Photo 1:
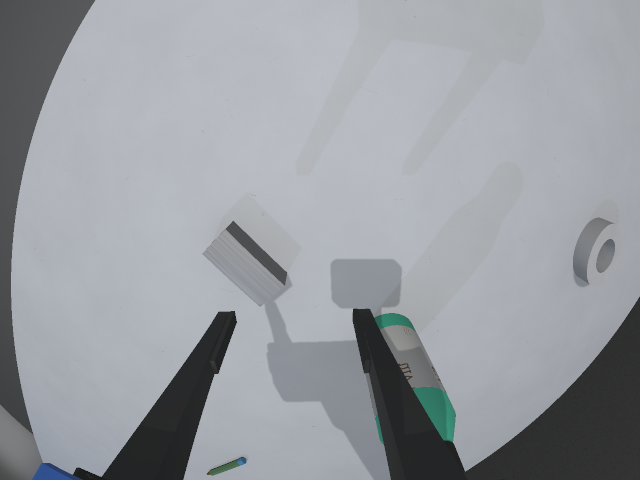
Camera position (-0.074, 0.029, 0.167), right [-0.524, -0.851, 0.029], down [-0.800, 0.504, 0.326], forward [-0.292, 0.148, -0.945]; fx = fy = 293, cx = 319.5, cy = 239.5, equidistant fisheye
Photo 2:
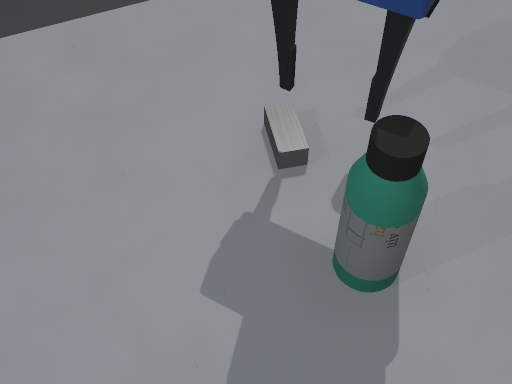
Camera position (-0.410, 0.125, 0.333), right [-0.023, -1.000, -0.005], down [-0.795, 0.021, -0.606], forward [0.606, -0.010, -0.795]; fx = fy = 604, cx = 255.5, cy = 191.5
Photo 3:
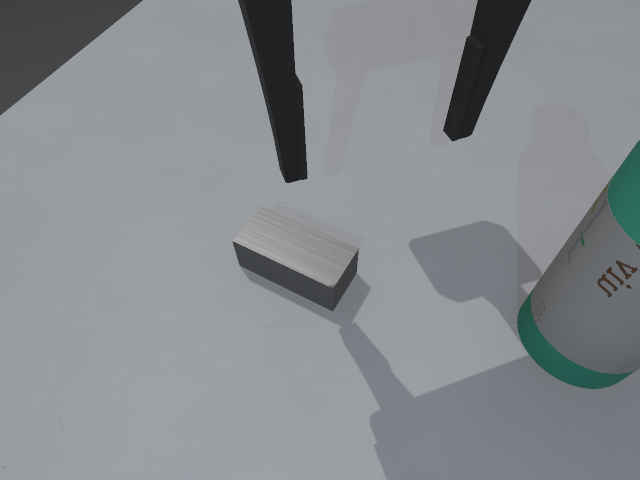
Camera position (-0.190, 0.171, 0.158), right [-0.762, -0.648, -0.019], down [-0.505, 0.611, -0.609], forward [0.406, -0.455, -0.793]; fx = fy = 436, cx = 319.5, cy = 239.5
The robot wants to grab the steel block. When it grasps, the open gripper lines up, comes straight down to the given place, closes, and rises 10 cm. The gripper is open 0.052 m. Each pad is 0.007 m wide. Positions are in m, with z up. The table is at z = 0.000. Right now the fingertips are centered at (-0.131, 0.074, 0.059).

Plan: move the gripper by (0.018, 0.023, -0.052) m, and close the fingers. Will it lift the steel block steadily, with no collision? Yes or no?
Yes

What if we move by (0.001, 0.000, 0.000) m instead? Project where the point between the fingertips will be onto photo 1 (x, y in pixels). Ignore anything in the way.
(292, 314)

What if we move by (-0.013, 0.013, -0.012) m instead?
(286, 331)

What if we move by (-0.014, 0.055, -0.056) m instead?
(242, 319)

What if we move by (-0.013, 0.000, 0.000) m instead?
(309, 335)

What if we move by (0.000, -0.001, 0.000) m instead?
(294, 315)

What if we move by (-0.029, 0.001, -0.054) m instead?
(322, 301)

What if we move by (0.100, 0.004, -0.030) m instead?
(180, 128)
